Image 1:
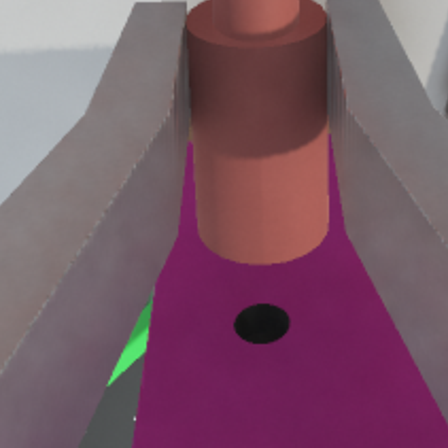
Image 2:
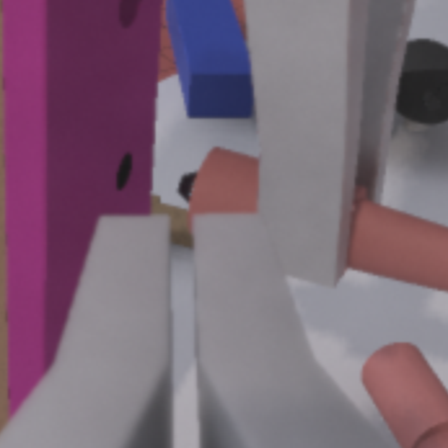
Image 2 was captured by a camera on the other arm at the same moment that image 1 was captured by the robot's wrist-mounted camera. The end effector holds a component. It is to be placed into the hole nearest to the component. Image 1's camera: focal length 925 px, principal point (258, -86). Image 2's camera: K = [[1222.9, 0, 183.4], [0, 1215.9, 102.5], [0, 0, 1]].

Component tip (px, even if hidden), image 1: (264, 252)
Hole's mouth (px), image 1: (262, 323)
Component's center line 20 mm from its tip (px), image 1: (259, 118)
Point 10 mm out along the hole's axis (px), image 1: (258, 262)
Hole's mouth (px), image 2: (124, 171)
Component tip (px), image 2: (182, 184)
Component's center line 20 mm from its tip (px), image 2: (280, 212)
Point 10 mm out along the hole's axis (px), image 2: (171, 184)
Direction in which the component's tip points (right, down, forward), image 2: [-0.92, -0.24, 0.31]
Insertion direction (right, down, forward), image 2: [-0.93, -0.23, 0.30]
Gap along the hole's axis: 1.25 cm
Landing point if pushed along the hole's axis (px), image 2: (122, 168)
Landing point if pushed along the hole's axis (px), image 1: (268, 330)
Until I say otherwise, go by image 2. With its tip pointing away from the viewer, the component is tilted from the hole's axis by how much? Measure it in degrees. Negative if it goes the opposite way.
1
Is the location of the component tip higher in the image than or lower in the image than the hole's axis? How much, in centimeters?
Higher, 0.06 cm
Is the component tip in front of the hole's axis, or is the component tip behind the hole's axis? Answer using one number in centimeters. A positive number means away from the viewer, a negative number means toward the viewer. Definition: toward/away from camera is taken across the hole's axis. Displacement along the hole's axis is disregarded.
-0.15
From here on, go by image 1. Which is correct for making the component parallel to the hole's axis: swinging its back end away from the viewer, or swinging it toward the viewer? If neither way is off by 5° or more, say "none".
none
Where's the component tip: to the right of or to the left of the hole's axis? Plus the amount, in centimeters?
Right, 0.08 cm
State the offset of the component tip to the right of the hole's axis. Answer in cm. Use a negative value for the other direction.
0.08
